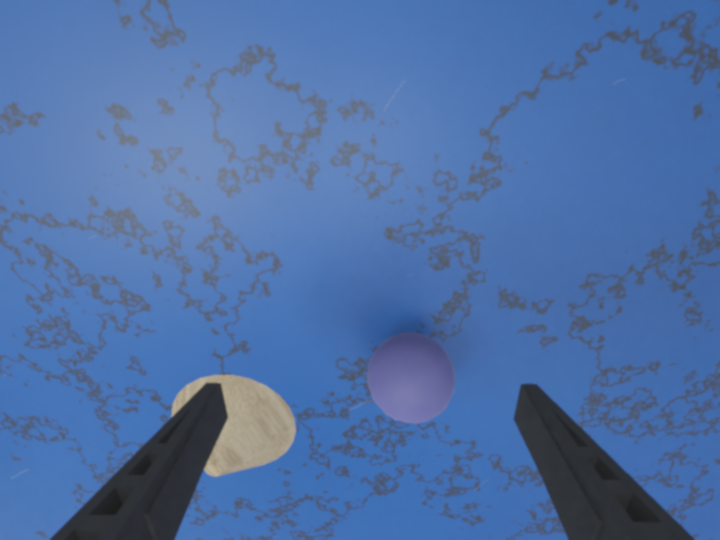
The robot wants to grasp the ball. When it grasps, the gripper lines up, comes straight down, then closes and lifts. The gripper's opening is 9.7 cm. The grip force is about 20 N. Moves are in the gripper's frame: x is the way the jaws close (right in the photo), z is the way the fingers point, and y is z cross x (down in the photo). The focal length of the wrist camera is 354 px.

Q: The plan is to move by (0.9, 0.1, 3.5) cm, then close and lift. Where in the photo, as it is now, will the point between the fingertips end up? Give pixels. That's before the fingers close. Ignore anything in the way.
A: (390, 342)

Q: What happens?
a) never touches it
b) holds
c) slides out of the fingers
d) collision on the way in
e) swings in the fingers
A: c
